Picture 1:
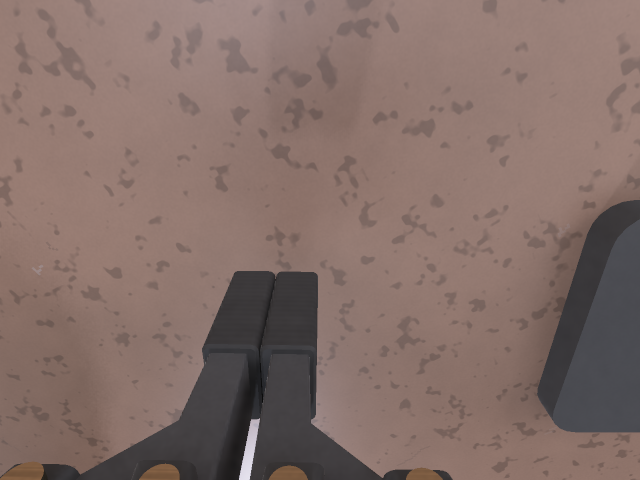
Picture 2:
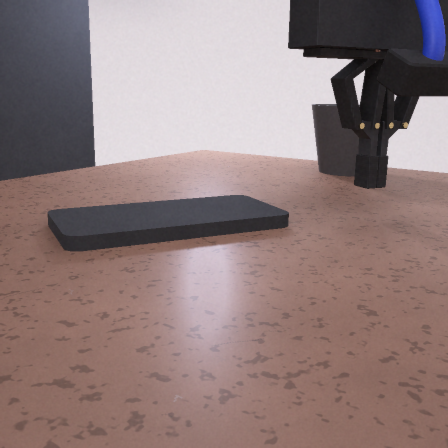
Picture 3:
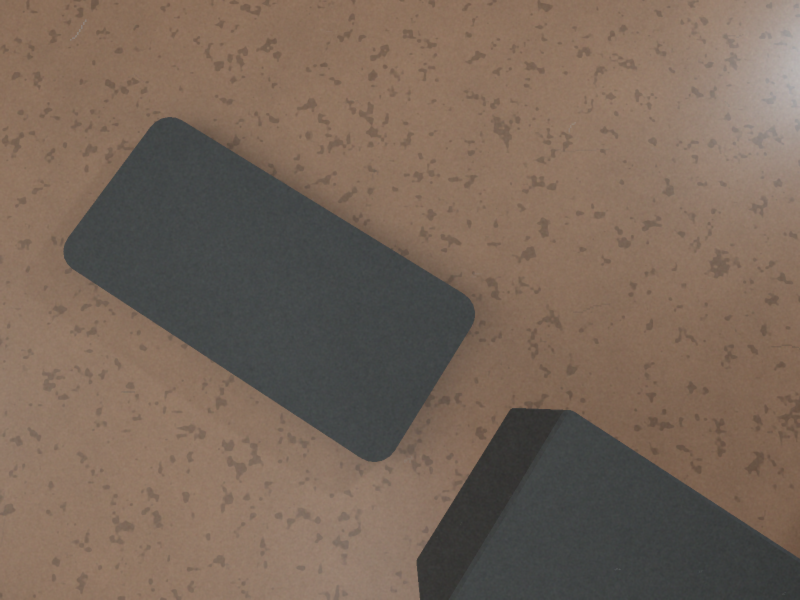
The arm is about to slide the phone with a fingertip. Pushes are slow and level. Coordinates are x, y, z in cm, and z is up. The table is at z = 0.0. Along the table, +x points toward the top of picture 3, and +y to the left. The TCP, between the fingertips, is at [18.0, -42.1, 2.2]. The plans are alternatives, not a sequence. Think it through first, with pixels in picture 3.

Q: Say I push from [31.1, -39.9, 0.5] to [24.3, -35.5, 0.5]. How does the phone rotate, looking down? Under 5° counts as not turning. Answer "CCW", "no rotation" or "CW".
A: Center of mass: [269, 283]
Path: [522, 229] to [423, 389]
Looking along the push, its line passes 7.9 cm left of the center of mass.
Pushing on the left turns it clockwise.
Answer: CW

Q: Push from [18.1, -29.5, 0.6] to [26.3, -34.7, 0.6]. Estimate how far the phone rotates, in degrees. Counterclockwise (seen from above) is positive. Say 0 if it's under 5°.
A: Center of mass: [269, 283]
Path: [272, 545] to [402, 339]
Looking along the push, its line passes 6.1 cm right of the center of mass.
Pushing on the right turns it counterclockwise.
Answer: 29

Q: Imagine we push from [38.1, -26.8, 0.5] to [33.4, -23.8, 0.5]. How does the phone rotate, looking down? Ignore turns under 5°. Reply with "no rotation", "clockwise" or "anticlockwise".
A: Center of mass: [269, 283]
Path: [227, 79] to [153, 179]
Looking along the push, its line passes 6.9 cm right of the center of mass.
Pushing on the right turns it counterclockwise.
Answer: anticlockwise

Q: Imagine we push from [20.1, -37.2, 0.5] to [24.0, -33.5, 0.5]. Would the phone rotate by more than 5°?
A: Center of mass: [269, 283]
Path: [464, 493] to [374, 395]
Looking along the push, its line passes 0.1 cm right of the center of mass.
That leaves almost no lever to turn it.
Answer: No

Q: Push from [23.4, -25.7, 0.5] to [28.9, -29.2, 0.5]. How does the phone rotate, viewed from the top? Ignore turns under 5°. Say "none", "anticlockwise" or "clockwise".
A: Center of mass: [269, 283]
Path: [184, 410] to [274, 278]
The line of the push goes through the center of mass.
That leaves almost no lever to turn it.
Answer: none

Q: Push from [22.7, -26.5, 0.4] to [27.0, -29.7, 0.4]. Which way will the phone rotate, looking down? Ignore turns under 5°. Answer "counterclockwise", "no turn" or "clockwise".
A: Center of mass: [269, 283]
Path: [203, 428] to [284, 323]
Looking along the push, its line passes 1.6 cm right of the center of mass.
Pushing on the right turns it counterclockwise.
Answer: counterclockwise
